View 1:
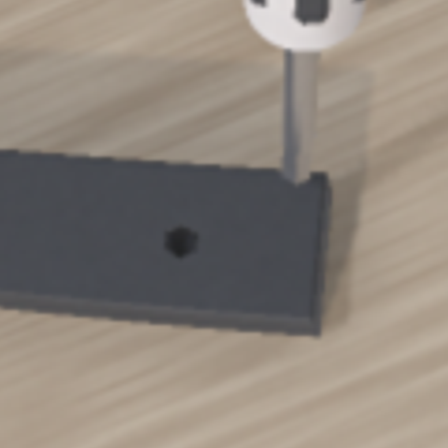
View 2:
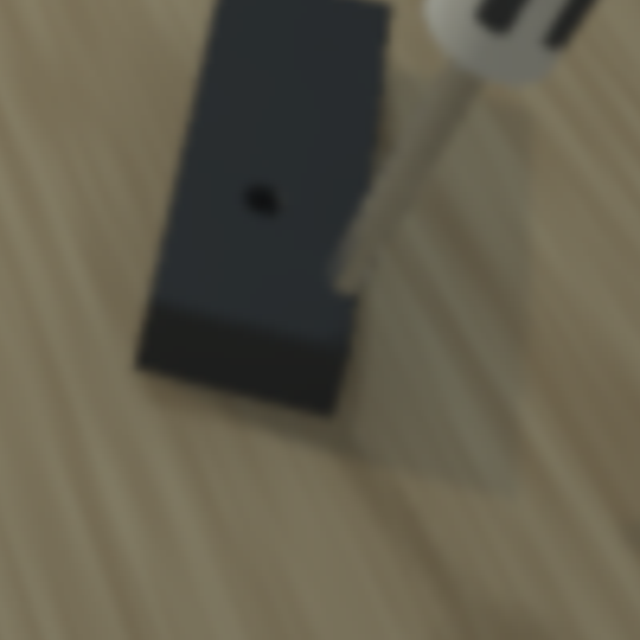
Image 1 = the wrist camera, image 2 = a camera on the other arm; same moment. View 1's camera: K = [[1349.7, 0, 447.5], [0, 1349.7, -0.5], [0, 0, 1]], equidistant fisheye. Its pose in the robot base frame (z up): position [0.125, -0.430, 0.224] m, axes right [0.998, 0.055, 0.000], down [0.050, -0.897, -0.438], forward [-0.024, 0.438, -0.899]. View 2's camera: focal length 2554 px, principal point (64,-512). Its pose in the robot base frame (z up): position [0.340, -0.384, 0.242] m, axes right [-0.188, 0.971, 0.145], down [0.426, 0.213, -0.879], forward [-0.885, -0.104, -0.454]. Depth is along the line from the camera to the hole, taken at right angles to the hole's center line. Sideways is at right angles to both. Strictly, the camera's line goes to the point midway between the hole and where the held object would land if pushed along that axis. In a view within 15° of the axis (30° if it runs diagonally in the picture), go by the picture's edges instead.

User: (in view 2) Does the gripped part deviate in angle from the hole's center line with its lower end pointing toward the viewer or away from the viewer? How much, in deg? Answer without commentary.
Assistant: 6° away
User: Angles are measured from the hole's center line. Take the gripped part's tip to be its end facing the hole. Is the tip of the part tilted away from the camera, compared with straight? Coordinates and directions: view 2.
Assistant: Yes
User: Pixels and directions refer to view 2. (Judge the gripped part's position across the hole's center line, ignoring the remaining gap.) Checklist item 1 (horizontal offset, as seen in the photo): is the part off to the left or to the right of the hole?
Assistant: Right
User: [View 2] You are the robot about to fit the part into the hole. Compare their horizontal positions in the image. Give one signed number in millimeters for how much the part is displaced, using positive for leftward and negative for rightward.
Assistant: -12.1 mm
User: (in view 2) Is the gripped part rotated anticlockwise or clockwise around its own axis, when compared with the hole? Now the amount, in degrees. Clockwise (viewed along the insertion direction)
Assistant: Unclear from this view: somewhere between 6° clockwise and 24° anticlockwise. A closer look or another angle would help.
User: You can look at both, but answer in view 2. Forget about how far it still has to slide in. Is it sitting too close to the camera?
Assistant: Yes
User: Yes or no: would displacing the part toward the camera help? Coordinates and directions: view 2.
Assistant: No
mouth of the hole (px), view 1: (181,240)
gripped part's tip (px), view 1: (296,171)
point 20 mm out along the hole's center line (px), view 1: (157,204)
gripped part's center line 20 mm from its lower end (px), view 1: (299,106)
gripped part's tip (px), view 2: (343,278)
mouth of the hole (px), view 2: (264,199)
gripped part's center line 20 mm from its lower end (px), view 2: (403,177)
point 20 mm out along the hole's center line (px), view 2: (292,81)
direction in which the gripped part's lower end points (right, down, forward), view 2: [-0.30, 0.78, 0.56]
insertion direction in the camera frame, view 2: [-0.14, 0.88, 0.45]
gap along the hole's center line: 7.3 mm
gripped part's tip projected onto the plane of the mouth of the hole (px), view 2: (332,322)
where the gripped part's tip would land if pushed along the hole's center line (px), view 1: (301,185)
